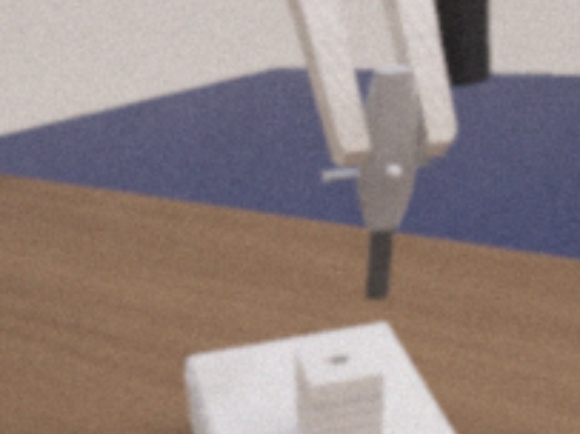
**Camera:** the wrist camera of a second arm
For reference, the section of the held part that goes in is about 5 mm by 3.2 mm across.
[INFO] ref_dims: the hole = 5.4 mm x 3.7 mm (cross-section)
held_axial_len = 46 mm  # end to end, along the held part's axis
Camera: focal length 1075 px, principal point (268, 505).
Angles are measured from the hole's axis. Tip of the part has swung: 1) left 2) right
1
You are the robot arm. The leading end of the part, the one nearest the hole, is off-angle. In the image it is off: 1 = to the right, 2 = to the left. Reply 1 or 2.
2
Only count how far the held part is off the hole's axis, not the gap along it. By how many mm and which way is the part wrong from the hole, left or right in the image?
8.3 mm right
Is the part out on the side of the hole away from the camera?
No
